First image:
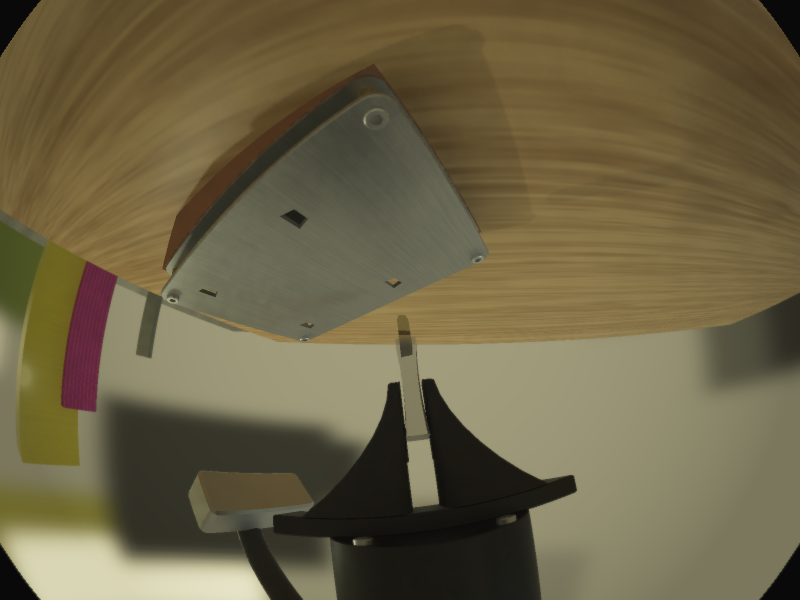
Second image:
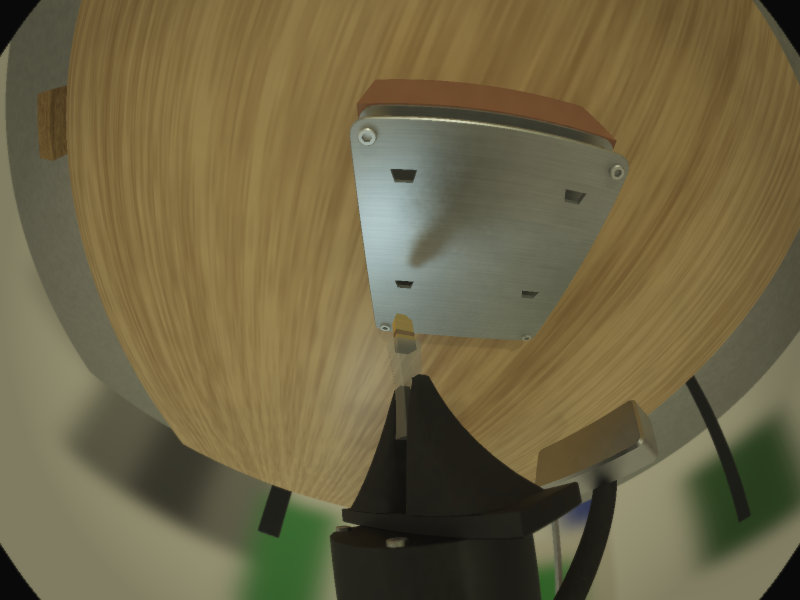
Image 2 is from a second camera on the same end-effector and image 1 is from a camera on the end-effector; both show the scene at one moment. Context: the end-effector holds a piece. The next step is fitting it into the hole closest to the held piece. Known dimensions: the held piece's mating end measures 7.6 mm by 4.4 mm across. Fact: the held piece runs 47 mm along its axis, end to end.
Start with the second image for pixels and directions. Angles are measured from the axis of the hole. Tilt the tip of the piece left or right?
Right
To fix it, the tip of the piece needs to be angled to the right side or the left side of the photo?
It needs to be angled to the right side.
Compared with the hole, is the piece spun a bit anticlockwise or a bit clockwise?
clockwise
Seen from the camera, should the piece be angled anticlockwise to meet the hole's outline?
Yes
